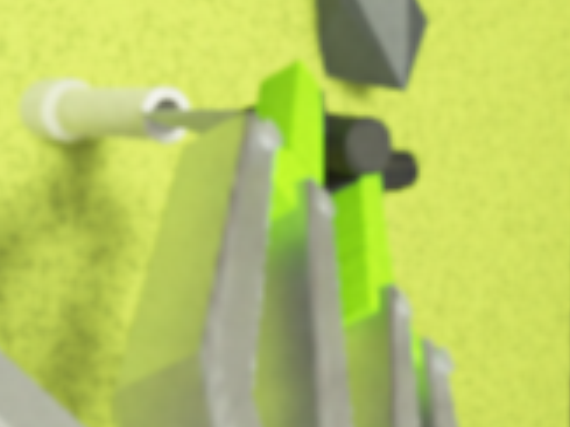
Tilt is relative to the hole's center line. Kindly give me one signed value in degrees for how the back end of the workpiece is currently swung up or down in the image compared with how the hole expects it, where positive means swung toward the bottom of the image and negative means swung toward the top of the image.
+2°
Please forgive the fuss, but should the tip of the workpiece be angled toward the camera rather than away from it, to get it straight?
Yes
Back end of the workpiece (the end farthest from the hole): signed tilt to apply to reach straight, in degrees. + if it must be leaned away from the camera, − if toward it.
4°
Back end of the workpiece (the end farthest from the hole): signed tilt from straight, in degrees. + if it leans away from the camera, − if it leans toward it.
-4°
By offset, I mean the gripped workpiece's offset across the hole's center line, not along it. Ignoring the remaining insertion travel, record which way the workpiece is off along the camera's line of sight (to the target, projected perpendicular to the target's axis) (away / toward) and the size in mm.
Toward, 8 mm
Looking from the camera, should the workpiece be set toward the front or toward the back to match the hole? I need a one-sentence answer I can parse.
It should be set toward the back.
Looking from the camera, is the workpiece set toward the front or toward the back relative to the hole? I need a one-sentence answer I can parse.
It is set toward the front.
